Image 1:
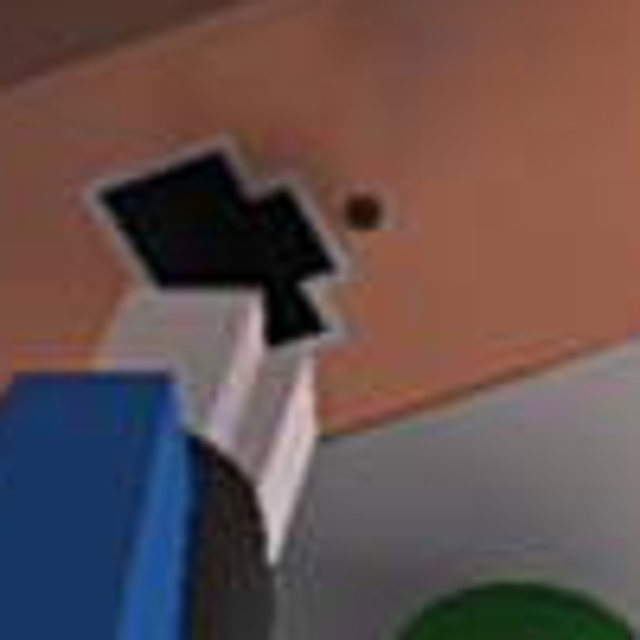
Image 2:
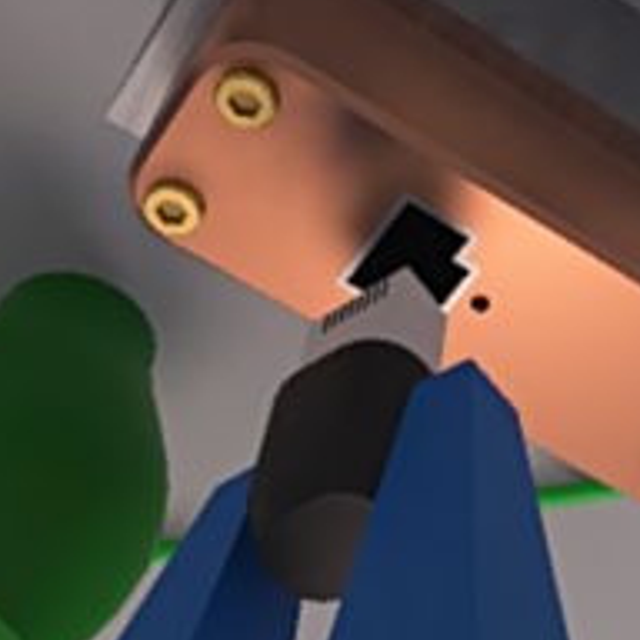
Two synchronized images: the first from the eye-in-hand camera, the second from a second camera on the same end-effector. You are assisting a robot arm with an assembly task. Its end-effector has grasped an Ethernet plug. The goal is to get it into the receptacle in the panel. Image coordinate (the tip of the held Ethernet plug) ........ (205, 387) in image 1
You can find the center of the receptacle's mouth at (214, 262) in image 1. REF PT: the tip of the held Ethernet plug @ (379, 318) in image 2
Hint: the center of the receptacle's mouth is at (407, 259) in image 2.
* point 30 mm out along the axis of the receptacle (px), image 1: (121, 638)
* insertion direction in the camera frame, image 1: [0.00, -0.62, 0.78]
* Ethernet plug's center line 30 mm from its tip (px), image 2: (340, 505)
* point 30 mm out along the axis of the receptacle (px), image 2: (359, 455)
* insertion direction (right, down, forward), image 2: [0.00, -0.62, 0.78]
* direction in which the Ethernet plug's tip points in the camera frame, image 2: [-0.06, -0.55, 0.83]
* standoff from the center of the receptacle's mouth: 8 mm
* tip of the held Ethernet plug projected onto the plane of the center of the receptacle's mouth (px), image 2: (391, 272)
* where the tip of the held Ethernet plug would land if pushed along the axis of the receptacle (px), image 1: (227, 298)
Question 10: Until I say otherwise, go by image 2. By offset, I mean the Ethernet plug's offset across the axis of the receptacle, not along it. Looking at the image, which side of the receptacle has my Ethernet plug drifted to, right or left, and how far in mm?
Left, 1 mm
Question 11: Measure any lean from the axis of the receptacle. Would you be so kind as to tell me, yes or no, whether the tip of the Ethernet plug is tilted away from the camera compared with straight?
Yes
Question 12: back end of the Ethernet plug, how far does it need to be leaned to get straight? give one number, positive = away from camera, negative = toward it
+5.9°
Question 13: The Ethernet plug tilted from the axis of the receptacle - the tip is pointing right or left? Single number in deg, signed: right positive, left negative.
-1.5
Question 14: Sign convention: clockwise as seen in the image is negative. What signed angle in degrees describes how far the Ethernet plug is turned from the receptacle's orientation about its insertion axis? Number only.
-21.6
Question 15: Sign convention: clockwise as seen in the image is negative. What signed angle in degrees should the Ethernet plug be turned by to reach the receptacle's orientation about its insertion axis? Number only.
21.6
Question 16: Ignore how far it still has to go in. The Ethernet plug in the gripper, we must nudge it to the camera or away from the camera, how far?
To the camera, 2 mm.
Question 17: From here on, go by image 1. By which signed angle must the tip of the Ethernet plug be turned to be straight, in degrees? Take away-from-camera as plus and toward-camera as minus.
-4.4°
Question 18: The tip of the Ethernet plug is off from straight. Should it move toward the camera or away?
toward
